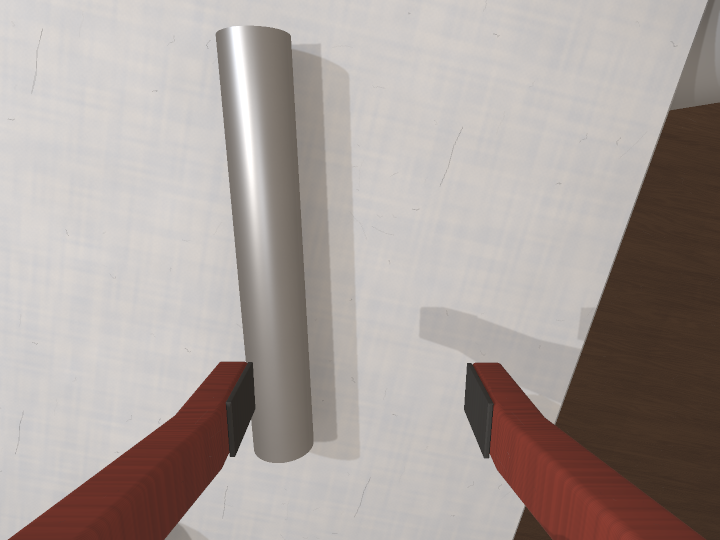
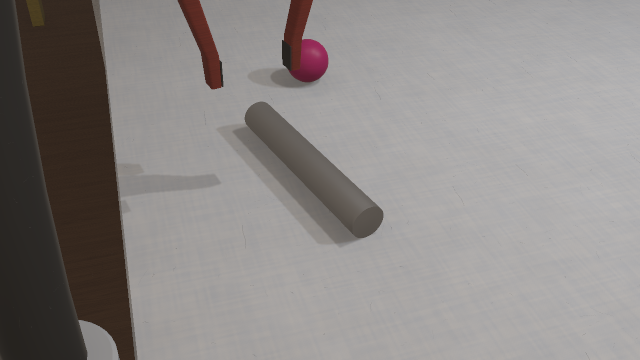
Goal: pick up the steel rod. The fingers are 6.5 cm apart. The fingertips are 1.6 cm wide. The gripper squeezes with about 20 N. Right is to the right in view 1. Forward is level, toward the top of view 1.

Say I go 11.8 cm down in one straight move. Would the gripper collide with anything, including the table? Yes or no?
Yes
